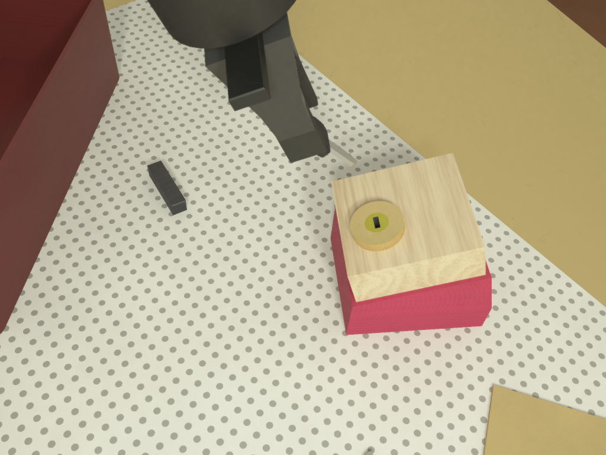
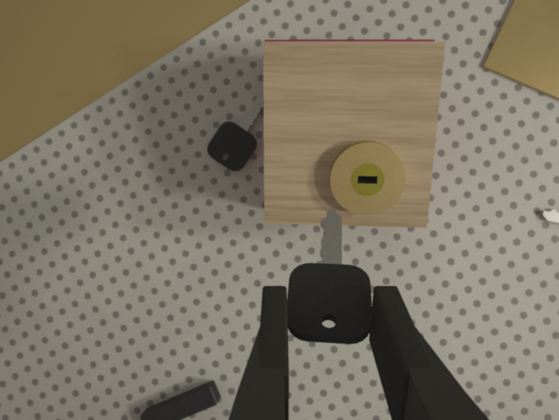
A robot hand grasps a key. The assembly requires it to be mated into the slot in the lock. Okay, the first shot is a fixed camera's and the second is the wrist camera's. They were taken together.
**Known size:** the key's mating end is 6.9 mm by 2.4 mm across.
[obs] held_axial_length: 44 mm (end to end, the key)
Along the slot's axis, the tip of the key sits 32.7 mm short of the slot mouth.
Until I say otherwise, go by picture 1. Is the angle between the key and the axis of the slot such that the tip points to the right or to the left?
right
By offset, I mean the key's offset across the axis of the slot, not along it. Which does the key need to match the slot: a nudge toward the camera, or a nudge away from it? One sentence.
It needs a nudge toward the camera.
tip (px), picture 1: (355, 162)
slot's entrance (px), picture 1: (376, 222)
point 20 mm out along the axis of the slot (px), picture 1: (371, 199)
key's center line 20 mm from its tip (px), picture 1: (328, 144)
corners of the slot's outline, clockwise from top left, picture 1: (372, 217), (378, 216), (380, 227), (375, 228)
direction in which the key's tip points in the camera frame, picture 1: [0.71, 0.39, 0.59]
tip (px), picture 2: (330, 212)
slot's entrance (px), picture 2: (367, 179)
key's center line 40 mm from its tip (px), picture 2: (328, 325)
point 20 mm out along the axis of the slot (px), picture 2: (373, 192)
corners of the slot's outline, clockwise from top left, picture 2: (357, 175), (377, 176), (377, 183), (357, 183)
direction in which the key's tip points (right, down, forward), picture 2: [0.09, -0.74, 0.66]
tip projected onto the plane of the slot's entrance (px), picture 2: (327, 188)
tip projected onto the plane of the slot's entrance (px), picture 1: (365, 202)
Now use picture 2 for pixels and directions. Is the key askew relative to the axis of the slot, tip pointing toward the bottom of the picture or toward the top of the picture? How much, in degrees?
up, 31.6°
